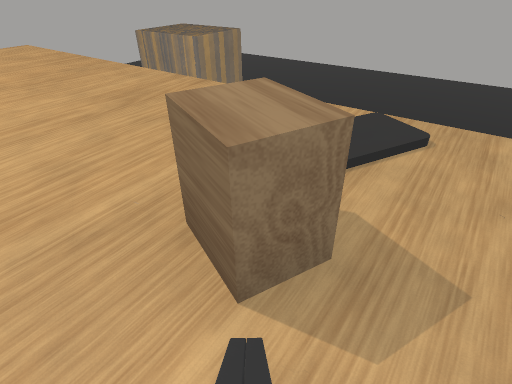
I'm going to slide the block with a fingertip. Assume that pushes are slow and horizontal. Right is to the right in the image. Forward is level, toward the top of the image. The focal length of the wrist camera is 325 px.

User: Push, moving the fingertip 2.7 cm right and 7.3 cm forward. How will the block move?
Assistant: It slides, and turns counterclockwise by about 20° (seen from above).
